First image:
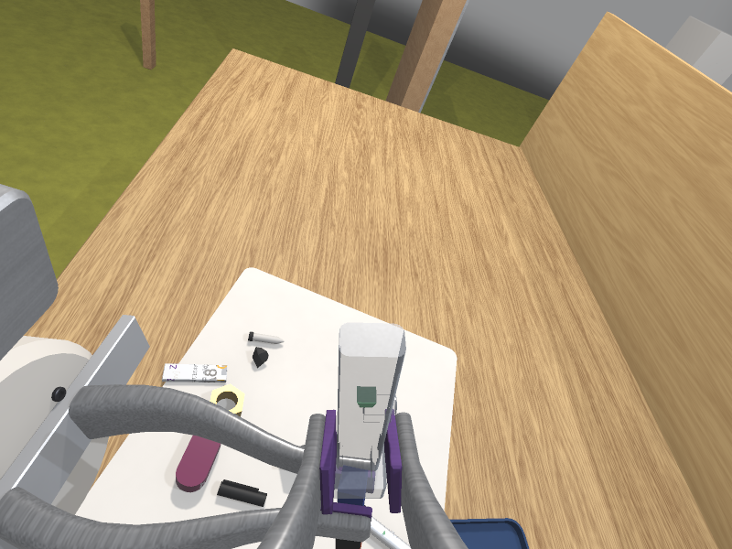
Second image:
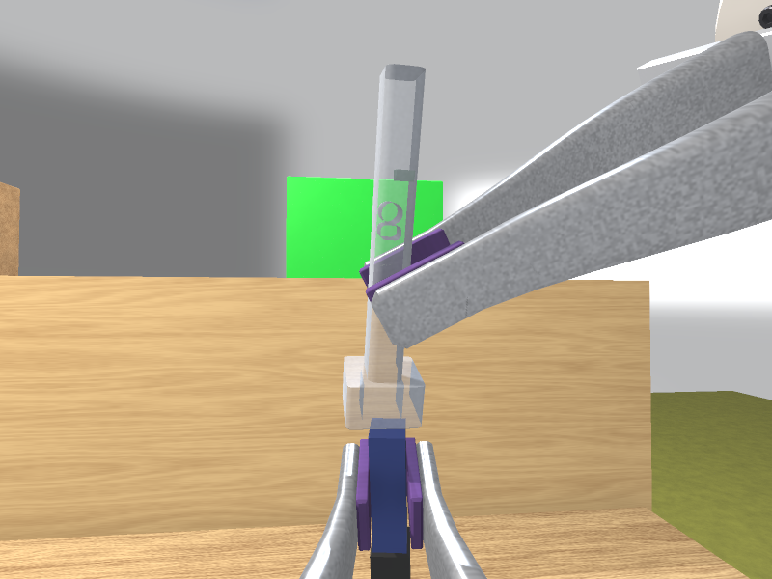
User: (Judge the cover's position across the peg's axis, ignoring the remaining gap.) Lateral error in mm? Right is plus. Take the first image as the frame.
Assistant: 0.7 mm
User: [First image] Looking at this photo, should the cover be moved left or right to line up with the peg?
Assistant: It should be moved left.
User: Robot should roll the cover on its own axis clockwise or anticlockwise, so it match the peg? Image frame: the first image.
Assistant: clockwise
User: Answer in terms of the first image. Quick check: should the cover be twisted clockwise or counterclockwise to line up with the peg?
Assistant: clockwise
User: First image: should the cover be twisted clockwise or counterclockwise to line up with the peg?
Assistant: clockwise
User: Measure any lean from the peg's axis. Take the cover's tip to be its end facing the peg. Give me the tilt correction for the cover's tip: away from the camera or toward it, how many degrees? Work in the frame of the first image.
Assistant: Toward the camera, 5°
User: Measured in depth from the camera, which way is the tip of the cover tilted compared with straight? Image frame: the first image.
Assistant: Away from the camera
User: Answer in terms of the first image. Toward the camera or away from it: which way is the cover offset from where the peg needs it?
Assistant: Away
